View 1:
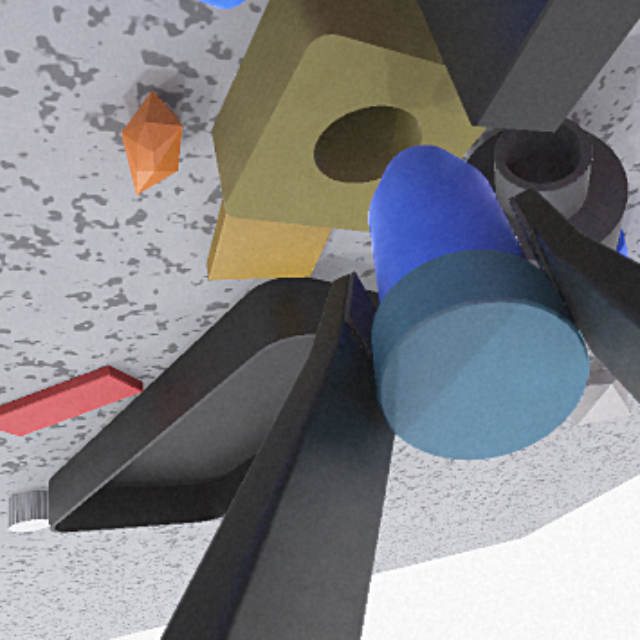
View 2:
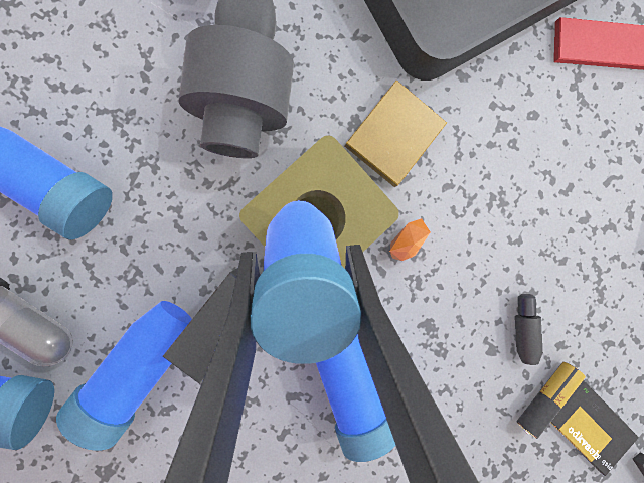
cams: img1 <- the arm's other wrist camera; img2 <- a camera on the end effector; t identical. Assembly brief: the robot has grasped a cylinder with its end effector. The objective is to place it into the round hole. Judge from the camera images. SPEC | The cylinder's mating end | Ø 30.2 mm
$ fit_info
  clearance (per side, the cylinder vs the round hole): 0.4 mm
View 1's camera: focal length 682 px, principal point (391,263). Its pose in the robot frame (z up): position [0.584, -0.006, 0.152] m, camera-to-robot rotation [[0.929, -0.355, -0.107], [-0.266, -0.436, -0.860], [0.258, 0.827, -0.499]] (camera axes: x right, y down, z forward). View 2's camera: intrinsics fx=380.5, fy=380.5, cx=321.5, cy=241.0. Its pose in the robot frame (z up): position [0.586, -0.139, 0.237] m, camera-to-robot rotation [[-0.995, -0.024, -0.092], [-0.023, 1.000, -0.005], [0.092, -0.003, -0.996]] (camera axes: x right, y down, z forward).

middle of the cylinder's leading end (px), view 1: (422,182)
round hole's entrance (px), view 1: (368,146)
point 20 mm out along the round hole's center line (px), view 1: (386,203)
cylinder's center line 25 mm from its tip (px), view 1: (437,229)
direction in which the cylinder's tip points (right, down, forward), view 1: [-0.09, -0.53, 0.84]
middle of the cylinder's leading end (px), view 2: (299,220)
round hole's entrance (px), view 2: (317,218)
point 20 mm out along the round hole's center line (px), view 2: (321,215)
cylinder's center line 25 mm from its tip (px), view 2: (300,244)
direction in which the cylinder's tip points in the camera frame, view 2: [-0.08, -0.47, 0.88]
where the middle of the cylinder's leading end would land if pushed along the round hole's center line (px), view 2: (297,222)
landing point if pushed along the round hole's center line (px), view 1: (402,126)
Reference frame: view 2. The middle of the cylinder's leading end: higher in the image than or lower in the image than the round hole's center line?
lower
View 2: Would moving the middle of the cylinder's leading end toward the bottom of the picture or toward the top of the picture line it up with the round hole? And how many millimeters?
2.3 mm up
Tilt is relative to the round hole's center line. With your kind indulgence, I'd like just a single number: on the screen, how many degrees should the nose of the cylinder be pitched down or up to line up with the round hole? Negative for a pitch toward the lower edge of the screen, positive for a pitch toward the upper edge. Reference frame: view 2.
-28°
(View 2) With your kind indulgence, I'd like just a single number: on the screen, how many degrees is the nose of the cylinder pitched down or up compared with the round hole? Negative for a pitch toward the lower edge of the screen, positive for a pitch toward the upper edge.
+28°
